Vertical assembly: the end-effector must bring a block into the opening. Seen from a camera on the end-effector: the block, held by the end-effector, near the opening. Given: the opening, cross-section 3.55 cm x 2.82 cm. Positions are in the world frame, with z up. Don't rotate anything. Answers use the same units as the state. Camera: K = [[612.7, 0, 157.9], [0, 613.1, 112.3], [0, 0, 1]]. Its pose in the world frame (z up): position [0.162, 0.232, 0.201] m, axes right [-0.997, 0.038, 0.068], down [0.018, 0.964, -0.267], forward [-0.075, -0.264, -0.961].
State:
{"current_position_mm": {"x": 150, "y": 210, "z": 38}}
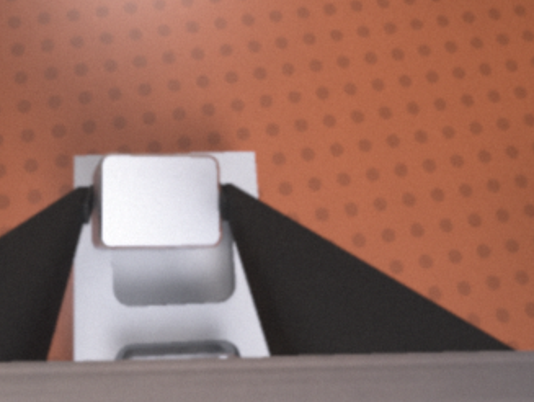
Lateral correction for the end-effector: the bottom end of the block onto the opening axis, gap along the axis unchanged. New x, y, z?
{"x": 142, "y": 223, "z": 38}

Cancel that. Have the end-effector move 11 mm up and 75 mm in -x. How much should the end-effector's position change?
{"x": -75, "y": 0, "z": 11}
